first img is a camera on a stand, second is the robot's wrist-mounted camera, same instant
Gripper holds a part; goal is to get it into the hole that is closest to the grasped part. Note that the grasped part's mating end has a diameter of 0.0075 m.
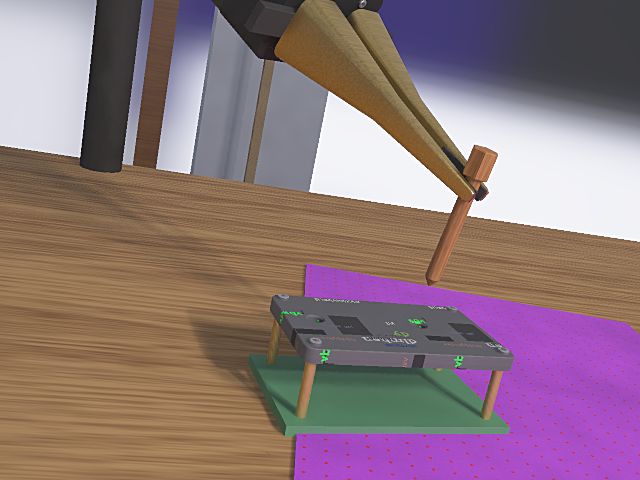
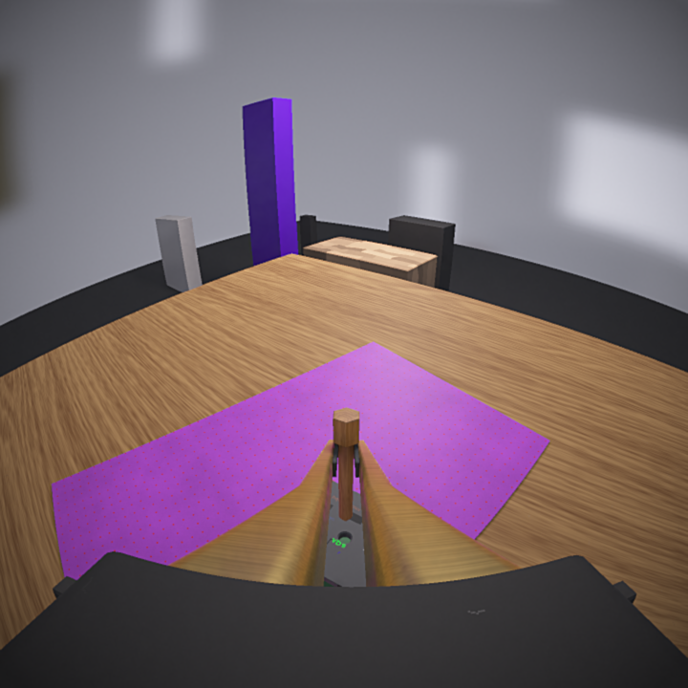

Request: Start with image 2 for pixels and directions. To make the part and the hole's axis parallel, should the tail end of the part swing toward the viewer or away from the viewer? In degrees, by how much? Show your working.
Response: Lower end at (345, 520)
50 mm back along its center line: (346, 453)
If it were straight, that would be at (345, 466)
The difference has a component of 13.8 px away from the viewer
At about 1.63 px/mm, that's 13.8 / 1.63 = 8.5 mm
Its tail end leans asin(8.5 / 50) = 10° that way, so its lower end points toward the viewer
=> 10° toward
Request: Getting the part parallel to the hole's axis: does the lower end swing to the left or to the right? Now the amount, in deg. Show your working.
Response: Lower end at (345, 520)
50 mm back along its center line: (346, 453)
If it were straight, that would be at (345, 466)
The difference has a component of 1.0 px to the right
At about 2.17 px/mm, that's 1.0 / 2.17 = 0.5 mm
Its tail end leans asin(0.5 / 50) = 1° that way, so its lower end points to the left
=> 1° right
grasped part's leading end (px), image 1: (428, 285)
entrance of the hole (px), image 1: (418, 324)
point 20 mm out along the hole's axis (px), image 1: (427, 287)
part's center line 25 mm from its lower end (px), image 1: (447, 240)
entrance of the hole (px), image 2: (344, 537)
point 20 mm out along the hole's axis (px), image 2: (344, 522)
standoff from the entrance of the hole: 21.5 mm
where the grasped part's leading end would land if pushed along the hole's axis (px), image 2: (345, 537)
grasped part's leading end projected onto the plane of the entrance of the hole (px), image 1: (419, 325)
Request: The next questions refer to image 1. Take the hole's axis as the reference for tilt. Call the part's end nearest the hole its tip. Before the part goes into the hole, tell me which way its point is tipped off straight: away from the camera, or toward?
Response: Away
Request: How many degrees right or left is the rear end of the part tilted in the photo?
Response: 8° right.
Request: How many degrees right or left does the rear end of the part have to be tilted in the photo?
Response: 8° left.
